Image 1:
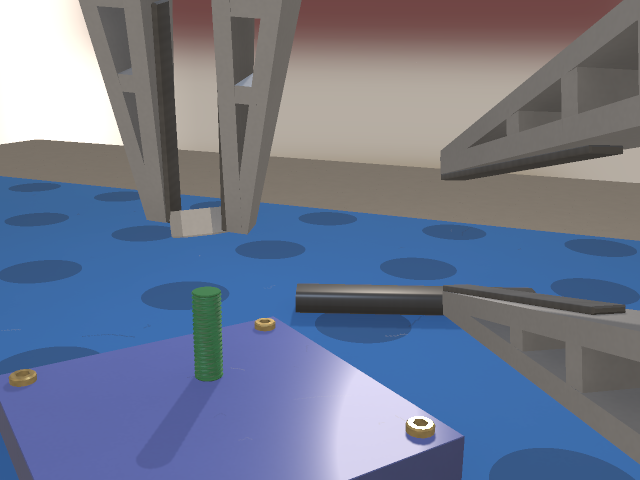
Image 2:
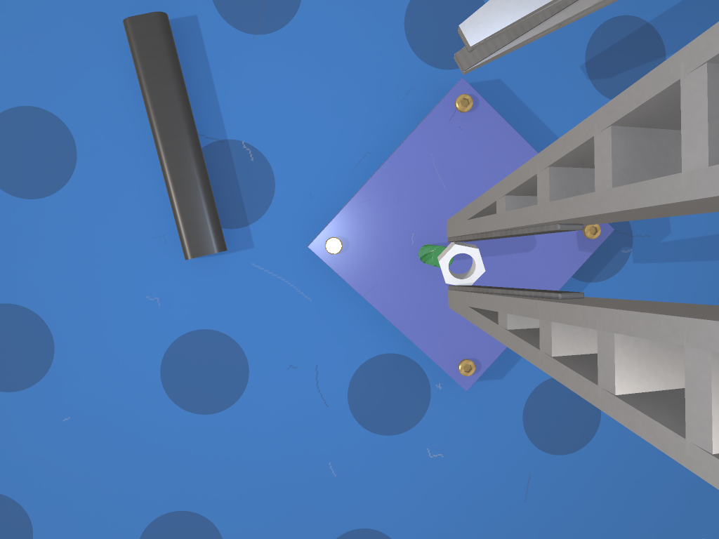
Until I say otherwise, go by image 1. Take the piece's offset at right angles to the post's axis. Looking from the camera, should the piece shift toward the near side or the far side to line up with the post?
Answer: Far side
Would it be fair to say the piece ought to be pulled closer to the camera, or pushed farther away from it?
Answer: pushed
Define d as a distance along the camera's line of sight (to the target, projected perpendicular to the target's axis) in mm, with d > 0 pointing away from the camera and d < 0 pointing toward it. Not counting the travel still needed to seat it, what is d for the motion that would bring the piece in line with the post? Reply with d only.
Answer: 0.8
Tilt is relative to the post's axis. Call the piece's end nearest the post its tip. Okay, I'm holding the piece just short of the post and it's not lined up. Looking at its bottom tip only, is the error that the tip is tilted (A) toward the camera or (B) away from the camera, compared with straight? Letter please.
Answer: A
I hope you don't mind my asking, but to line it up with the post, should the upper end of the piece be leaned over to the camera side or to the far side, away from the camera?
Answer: Camera side
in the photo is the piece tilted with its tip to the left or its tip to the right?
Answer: right
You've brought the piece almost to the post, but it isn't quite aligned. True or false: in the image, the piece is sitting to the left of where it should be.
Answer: True
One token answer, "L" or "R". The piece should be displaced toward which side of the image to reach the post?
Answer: R
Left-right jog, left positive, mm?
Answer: -0.8 mm
